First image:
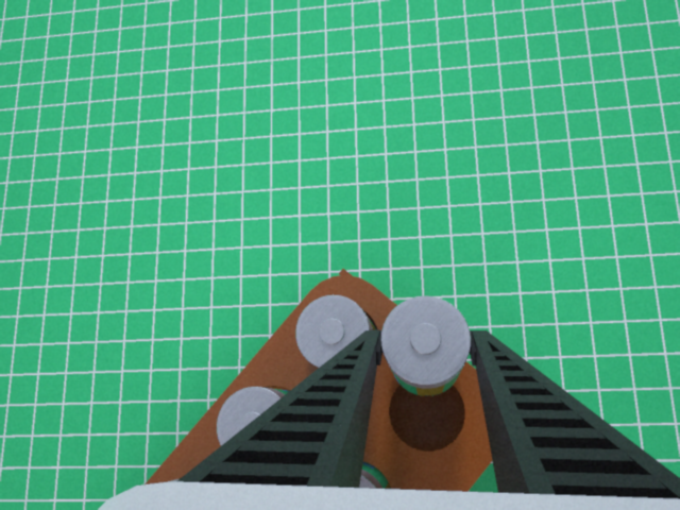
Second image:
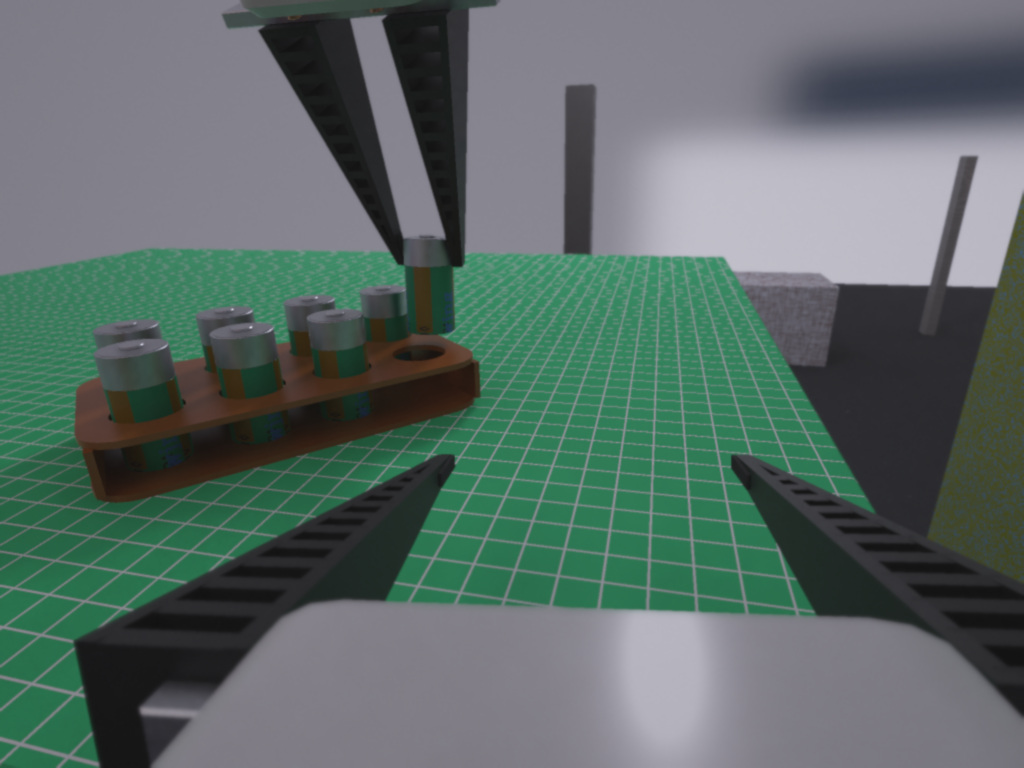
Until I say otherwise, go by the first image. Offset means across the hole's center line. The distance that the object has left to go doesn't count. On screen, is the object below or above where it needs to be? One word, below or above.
above
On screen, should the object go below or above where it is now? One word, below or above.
below
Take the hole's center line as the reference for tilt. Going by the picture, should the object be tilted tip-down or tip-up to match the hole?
tip-up
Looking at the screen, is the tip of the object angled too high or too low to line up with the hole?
Too low
